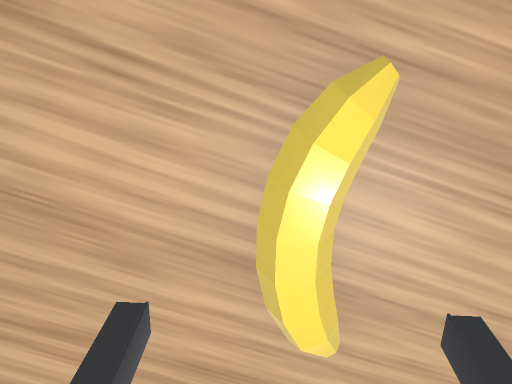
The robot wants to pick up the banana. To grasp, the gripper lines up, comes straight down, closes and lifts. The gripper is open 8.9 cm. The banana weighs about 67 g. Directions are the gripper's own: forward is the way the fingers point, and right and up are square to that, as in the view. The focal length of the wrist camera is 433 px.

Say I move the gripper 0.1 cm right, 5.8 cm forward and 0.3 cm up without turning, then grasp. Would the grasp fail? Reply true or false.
false

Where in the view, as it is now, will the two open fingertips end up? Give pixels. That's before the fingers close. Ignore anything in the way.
(186, 226) and (395, 234)

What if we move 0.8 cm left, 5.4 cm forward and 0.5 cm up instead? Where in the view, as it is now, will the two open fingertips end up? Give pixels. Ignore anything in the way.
(165, 226) and (378, 234)

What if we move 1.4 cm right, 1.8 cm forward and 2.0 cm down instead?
(203, 333) and (453, 344)
